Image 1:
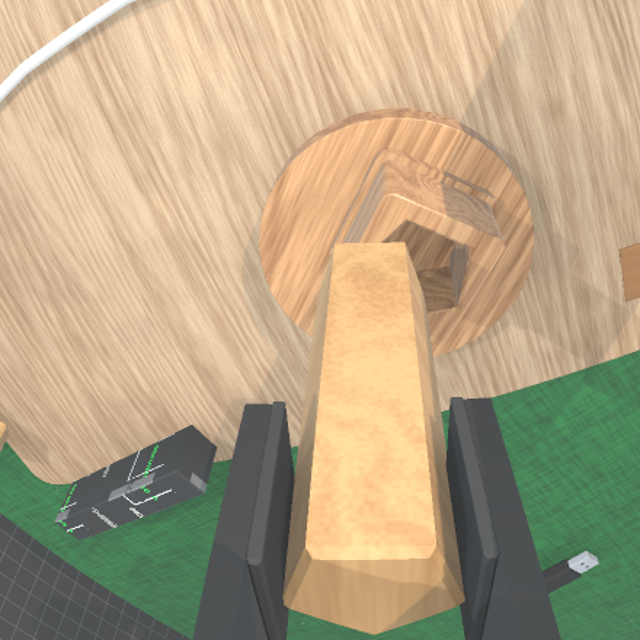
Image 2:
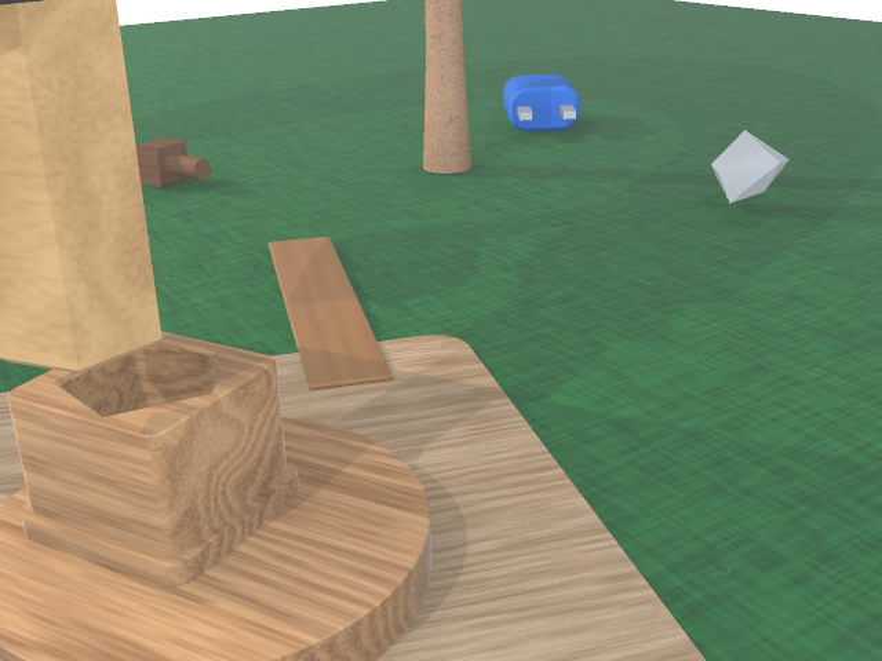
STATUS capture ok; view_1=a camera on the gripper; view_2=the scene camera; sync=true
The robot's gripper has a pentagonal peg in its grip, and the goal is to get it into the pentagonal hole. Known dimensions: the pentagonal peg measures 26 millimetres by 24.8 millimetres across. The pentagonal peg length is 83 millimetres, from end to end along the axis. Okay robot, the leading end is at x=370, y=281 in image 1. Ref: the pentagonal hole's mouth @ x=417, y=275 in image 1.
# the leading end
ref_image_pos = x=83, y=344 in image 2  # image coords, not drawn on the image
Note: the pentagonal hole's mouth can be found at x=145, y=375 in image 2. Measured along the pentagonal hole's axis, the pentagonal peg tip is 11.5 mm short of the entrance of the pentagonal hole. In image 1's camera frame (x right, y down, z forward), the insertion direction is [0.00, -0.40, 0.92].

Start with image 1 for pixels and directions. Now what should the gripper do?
Roll the pentagonal peg 26° clockwise, as seen from its back end. Shift the pentagonal peg 11.6 mm right and 5.7 mm farther from the camera. Then push it straight in.
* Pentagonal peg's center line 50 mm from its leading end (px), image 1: x=371, y=430
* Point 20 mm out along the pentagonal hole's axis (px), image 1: x=421, y=318
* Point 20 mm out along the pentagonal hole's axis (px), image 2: x=129, y=273
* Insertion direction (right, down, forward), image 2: [0.03, 0.92, 0.40]
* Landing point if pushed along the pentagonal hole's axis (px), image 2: x=94, y=404
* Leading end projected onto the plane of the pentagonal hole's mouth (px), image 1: x=371, y=258
